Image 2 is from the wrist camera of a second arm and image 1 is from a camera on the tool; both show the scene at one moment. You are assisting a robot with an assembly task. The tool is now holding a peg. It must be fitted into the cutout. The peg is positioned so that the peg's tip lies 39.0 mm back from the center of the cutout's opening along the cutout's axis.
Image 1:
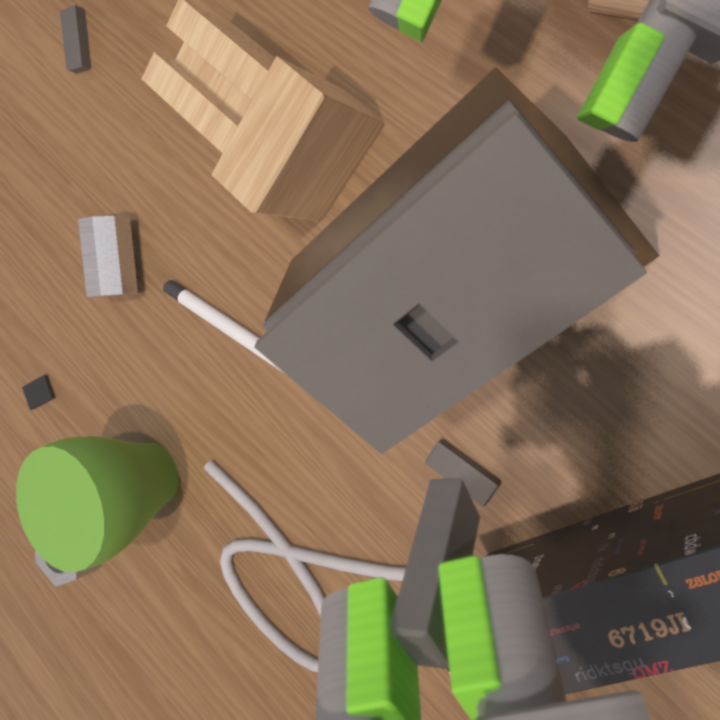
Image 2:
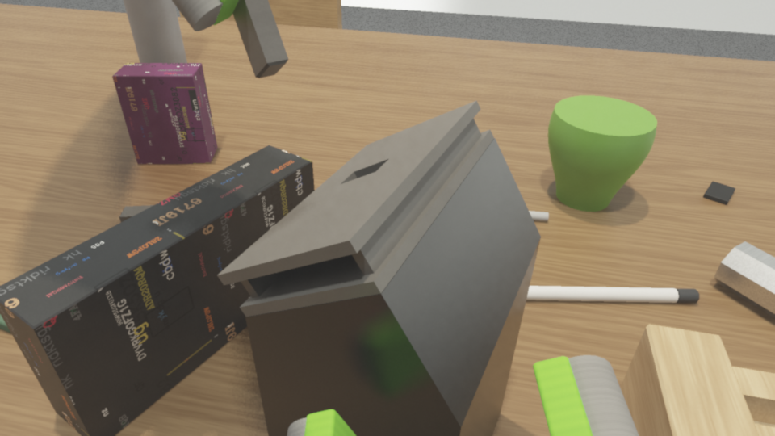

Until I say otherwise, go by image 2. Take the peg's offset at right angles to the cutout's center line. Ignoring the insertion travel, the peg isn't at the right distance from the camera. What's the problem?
It's too far from the camera.
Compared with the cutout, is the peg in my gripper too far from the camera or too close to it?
It's too far from the camera.
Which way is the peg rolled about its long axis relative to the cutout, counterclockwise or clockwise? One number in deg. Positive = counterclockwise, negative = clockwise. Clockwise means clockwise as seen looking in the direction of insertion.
-23
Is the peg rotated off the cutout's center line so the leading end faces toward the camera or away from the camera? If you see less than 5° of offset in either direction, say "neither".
Toward
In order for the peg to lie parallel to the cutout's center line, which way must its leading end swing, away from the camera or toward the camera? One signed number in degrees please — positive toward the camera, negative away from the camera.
-12
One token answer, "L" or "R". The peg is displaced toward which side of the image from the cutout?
L
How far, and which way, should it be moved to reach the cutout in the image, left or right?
9.1 mm right
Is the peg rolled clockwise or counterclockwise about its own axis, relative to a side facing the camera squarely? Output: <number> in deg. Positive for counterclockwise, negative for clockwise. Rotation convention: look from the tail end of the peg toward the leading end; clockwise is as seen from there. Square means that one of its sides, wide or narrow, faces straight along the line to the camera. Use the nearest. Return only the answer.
23
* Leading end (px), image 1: [456, 495]
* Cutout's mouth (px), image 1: [425, 333]
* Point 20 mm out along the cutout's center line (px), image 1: [424, 378]
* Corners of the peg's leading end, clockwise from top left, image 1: [435, 478], [460, 478], [476, 511], [452, 511]
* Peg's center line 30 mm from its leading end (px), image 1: [424, 629]
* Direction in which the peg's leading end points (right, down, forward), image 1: [0.29, -0.67, 0.68]
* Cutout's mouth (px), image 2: [364, 171]
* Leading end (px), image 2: [272, 70]
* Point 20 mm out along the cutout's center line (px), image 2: [331, 113]
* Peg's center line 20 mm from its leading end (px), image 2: [250, 8]
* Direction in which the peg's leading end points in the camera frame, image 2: [0.32, 0.94, 0.09]
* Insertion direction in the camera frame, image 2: [0.47, 0.83, 0.30]
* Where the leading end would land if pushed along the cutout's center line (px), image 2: [334, 177]
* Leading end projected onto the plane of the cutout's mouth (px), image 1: [452, 388]
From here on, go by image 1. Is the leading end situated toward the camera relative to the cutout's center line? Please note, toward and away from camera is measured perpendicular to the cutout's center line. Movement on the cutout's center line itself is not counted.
No
